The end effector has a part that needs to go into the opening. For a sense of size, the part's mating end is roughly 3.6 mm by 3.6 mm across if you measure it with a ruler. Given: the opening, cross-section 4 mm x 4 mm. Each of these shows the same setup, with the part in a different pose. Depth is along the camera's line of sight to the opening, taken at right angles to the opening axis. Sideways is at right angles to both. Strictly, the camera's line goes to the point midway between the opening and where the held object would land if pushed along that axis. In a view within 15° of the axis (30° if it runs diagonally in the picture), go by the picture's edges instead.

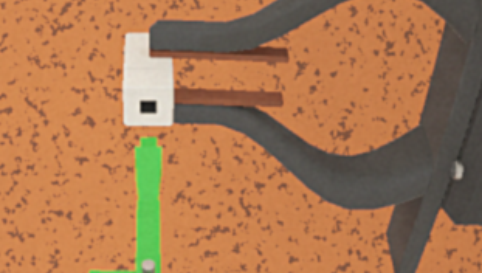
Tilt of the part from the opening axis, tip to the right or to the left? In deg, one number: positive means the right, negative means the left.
0.0
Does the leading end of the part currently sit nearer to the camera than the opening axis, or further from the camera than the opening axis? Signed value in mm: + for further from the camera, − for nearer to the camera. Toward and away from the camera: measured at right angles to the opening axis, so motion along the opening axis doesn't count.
0.0
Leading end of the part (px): [148, 143]
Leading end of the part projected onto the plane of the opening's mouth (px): [148, 107]
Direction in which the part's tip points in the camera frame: [0.03, -0.67, 0.74]

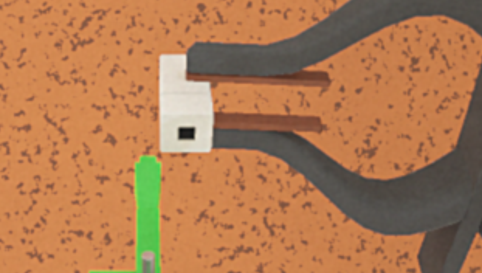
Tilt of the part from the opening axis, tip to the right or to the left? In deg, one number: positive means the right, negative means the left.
-0.5
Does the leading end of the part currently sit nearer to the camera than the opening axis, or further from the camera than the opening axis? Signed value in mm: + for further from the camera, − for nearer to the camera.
4.6
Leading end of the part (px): [147, 162]
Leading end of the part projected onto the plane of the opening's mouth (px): [147, 150]
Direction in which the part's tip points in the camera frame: [0.03, -0.56, 0.83]

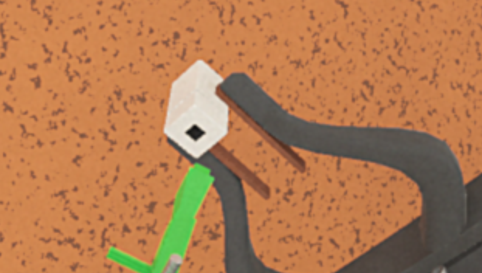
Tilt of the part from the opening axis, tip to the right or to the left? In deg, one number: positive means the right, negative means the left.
7.5
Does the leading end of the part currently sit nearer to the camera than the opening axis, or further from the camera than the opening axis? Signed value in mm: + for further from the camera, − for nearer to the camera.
-2.7
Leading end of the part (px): [199, 172]
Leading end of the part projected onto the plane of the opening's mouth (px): [204, 124]
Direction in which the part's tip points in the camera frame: [0.27, -0.50, 0.82]

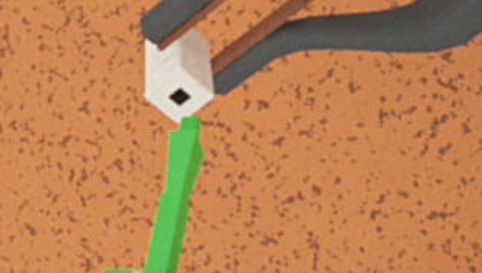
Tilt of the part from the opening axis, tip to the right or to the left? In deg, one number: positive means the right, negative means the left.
11.6
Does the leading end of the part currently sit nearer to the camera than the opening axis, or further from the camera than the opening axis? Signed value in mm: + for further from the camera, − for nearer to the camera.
-2.1
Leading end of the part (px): [191, 121]
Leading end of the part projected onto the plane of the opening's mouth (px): [189, 88]
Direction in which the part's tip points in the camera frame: [0.21, -0.78, 0.59]

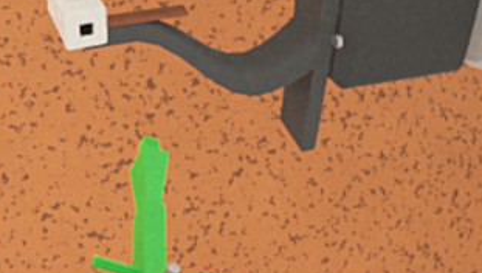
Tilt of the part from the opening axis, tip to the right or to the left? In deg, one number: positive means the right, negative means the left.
17.7
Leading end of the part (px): [149, 143]
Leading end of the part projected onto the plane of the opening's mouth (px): [87, 29]
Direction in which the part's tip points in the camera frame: [0.03, -0.67, 0.74]

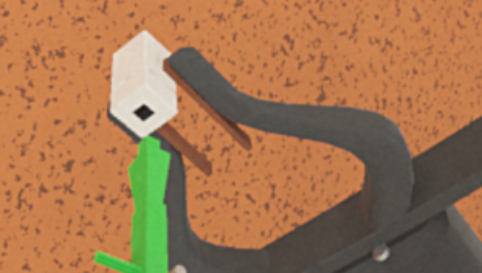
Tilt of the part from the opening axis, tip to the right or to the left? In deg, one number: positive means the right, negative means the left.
0.4
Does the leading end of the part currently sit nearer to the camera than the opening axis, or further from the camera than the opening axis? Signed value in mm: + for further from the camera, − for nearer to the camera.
-0.9
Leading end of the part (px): [148, 143]
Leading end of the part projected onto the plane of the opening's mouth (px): [148, 109]
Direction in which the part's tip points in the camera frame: [0.03, -0.67, 0.74]

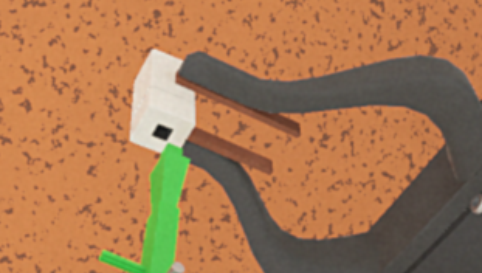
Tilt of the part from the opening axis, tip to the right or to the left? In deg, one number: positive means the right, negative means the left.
3.9
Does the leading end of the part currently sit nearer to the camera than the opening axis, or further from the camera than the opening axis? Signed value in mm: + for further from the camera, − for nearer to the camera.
1.1
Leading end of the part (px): [171, 150]
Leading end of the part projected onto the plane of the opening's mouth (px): [171, 136]
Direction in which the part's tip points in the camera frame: [0.13, -0.63, 0.77]

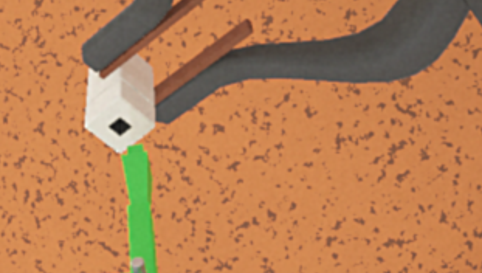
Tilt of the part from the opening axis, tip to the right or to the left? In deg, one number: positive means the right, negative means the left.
-2.2
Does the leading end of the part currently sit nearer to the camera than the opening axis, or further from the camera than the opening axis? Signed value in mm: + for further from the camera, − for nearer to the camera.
3.9
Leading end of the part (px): [136, 150]
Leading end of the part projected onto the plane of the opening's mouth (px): [135, 140]
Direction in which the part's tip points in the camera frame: [-0.03, -0.63, 0.78]
